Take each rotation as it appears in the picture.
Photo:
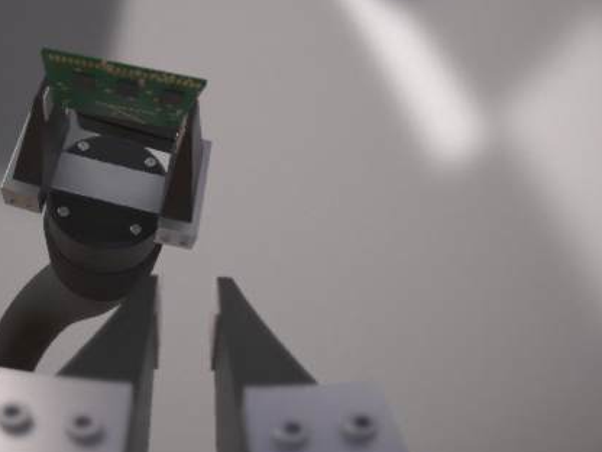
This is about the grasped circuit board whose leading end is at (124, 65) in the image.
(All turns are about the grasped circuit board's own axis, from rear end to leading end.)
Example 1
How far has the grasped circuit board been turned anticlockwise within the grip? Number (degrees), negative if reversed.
4
